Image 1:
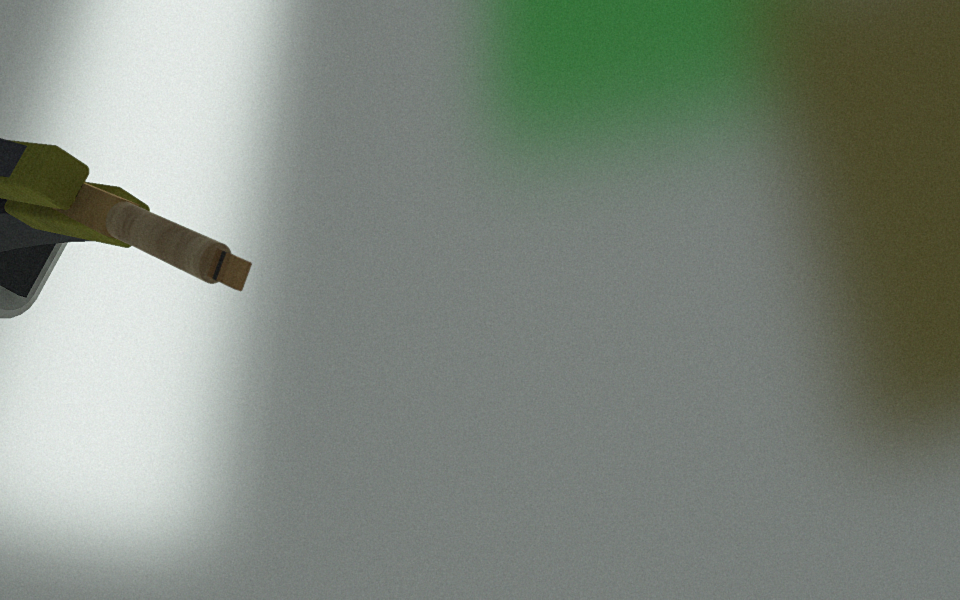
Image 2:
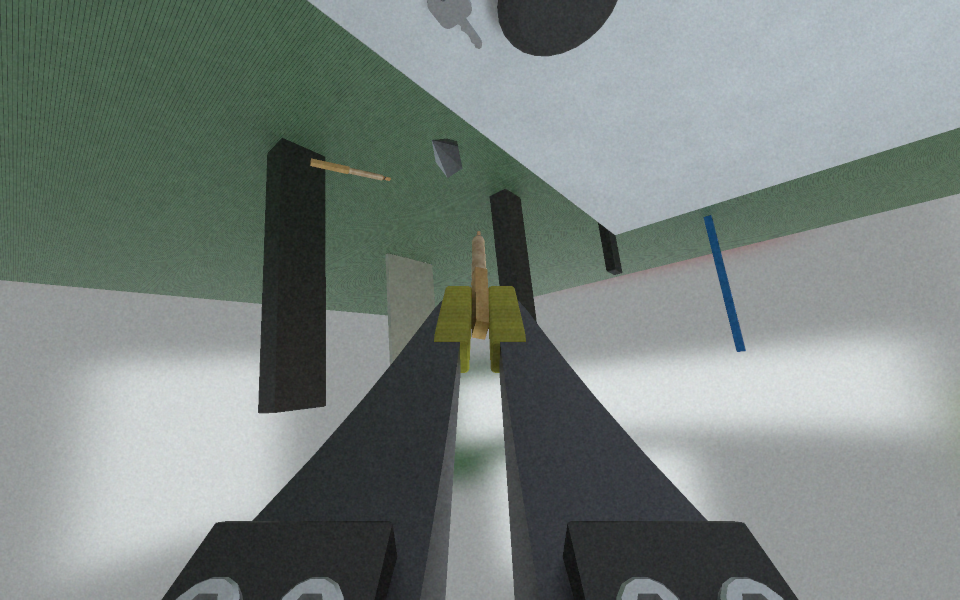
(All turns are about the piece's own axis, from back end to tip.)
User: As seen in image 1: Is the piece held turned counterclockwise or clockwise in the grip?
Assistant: Counterclockwise
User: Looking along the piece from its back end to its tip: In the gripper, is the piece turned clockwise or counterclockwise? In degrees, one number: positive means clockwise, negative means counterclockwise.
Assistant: 13
